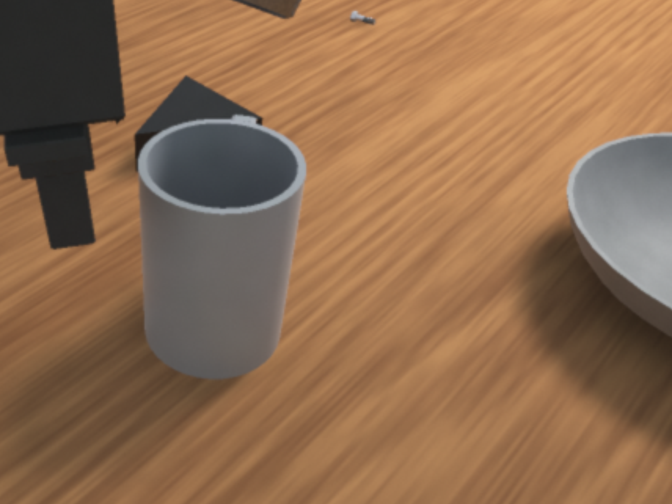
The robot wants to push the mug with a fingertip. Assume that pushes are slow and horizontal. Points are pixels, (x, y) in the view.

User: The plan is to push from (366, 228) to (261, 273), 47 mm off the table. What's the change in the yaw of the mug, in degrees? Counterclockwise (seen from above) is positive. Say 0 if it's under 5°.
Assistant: -22
